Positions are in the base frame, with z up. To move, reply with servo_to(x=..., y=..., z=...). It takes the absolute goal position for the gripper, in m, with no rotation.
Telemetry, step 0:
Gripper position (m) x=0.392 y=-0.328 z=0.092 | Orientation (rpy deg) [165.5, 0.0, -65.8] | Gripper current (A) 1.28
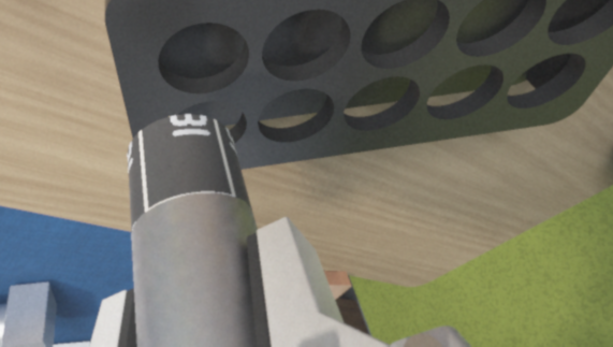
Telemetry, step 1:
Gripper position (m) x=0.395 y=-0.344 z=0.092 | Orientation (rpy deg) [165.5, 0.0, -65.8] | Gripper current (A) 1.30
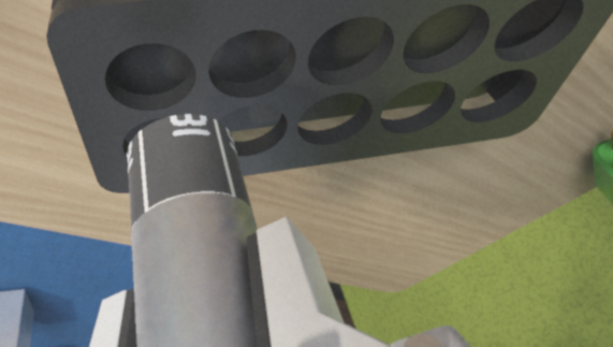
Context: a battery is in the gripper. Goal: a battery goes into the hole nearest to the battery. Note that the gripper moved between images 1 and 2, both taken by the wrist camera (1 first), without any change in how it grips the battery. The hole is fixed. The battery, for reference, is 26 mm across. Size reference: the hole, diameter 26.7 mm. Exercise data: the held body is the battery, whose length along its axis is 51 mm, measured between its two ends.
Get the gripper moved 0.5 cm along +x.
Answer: servo_to(x=0.400, y=-0.344, z=0.092)

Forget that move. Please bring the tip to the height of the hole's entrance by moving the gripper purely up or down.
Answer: servo_to(x=0.395, y=-0.344, z=0.062)
